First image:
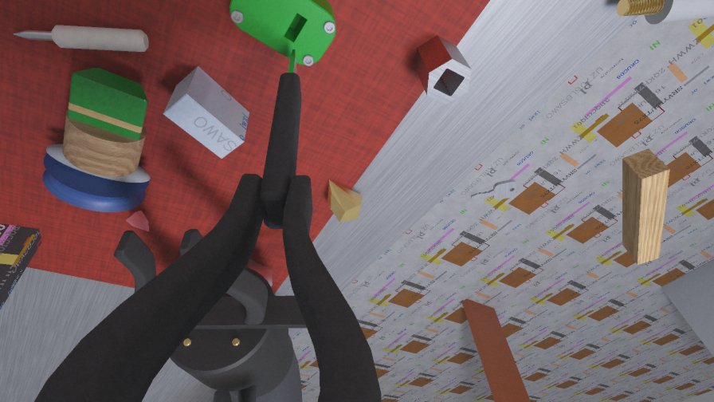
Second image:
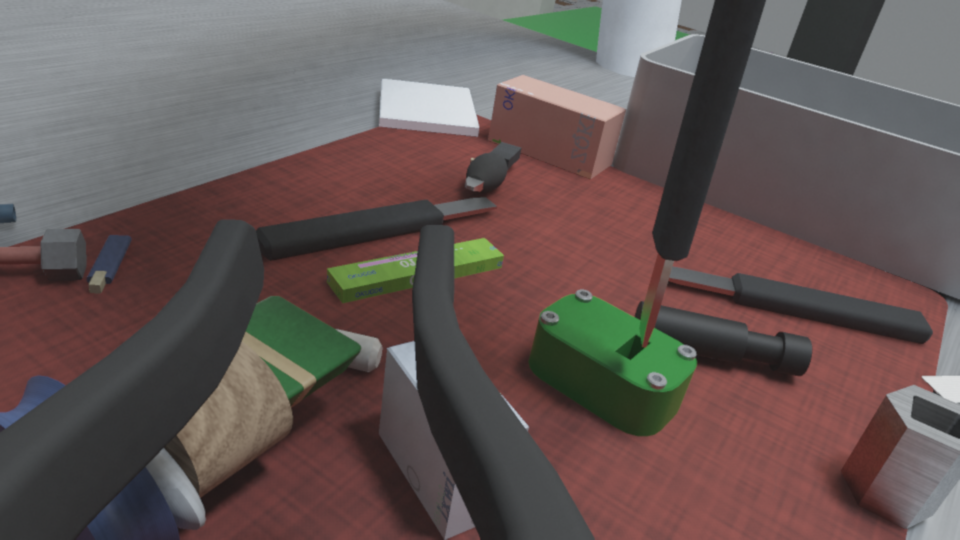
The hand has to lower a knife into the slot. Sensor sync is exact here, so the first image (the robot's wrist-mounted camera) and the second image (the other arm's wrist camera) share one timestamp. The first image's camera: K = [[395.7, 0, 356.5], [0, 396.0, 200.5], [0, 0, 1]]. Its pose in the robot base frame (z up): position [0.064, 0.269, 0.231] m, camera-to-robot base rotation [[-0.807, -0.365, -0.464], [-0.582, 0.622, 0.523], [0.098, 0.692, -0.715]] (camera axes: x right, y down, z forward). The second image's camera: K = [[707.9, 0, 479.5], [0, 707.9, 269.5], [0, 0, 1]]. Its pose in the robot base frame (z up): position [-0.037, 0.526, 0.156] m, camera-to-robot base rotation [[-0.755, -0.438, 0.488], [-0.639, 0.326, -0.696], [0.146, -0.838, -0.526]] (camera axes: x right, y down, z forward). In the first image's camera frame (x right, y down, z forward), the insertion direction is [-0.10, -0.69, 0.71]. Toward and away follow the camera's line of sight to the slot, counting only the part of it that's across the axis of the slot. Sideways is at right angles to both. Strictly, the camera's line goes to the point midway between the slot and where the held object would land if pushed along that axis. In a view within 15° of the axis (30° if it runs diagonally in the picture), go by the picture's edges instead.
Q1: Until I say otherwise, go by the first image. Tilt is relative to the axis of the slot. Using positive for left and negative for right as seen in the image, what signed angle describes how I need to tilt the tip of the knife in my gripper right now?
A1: 2°

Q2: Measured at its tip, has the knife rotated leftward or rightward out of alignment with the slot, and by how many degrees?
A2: Rightward, 2°

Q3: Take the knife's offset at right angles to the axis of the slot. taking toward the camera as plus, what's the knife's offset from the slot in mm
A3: -11.1 mm

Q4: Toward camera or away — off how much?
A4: 11.1 mm away from the camera.

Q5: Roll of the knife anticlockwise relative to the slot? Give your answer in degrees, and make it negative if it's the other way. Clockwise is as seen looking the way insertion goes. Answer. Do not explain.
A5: 34

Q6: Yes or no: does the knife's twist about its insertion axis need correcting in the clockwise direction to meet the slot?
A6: Yes

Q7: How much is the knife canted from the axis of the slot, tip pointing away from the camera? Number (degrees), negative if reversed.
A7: 1
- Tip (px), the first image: (294, 58)
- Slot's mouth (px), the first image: (295, 28)
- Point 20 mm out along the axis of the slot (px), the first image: (294, 44)
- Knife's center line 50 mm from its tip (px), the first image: (288, 108)
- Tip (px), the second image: (642, 337)
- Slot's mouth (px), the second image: (633, 346)
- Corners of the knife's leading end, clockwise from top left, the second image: (639, 328), (642, 328), (646, 347), (642, 346)
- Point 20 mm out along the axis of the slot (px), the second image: (649, 296)
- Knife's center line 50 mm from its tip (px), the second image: (685, 189)
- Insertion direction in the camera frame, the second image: [-0.15, 0.84, 0.53]
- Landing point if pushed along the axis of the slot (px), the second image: (632, 367)
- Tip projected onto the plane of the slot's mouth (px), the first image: (295, 49)

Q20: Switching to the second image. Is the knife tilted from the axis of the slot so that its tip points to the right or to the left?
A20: Right

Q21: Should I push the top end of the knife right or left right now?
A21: Right
